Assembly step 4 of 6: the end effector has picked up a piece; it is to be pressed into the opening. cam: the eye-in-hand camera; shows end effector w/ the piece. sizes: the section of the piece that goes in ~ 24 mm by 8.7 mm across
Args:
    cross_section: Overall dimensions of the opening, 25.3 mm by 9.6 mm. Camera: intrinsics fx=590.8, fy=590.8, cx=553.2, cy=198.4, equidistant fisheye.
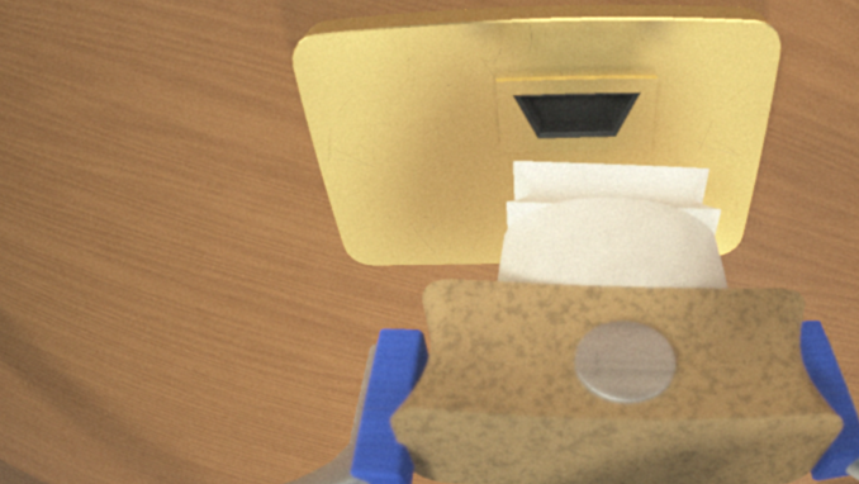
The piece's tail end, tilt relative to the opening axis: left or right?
Left
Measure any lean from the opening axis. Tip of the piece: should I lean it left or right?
Left.
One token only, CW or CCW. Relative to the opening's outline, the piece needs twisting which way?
CCW
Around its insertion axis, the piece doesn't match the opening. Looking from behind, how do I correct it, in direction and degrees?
Counter-clockwise by 2°
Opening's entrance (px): [577, 115]
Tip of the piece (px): [607, 182]
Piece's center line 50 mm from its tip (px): [618, 418]
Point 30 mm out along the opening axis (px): [585, 197]
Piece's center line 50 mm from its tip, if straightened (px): [642, 417]
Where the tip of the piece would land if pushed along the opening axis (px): [596, 112]
